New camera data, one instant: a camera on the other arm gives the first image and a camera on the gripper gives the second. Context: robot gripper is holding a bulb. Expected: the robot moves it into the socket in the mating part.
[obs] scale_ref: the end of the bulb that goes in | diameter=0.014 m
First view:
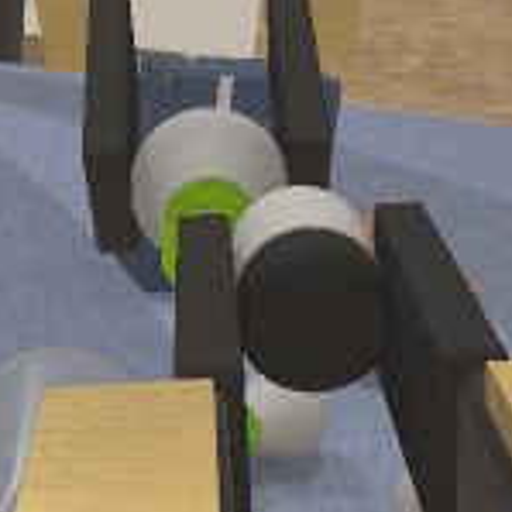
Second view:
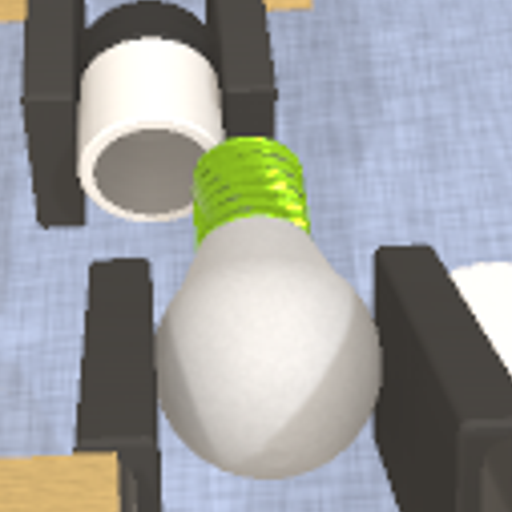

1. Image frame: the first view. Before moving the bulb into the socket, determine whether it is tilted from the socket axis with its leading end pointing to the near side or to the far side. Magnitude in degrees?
near side, 0.1 deg

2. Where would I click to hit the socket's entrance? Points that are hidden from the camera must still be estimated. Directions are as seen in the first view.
(298, 249)

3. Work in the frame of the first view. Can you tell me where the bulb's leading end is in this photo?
(212, 257)

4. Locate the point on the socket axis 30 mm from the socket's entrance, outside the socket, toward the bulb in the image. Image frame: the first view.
(281, 179)

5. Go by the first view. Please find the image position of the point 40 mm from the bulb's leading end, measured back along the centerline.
(208, 167)

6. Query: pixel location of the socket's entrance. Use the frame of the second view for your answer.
(153, 173)

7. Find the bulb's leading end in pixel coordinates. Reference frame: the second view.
(246, 174)

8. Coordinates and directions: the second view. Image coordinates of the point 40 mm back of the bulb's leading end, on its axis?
(274, 442)

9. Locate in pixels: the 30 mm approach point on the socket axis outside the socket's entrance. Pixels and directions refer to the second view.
(161, 364)

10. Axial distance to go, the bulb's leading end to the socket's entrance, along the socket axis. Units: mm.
0.4 mm

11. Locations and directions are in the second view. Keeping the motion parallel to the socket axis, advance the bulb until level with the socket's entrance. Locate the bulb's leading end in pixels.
(246, 172)

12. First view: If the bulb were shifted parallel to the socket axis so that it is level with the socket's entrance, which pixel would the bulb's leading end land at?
(212, 258)

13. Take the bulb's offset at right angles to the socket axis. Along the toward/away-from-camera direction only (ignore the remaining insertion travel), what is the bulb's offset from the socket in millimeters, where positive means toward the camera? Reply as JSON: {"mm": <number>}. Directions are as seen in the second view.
{"mm": -1.1}

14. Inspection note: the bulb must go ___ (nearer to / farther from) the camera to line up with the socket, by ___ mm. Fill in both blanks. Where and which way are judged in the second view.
Nearer to, 1.1 mm
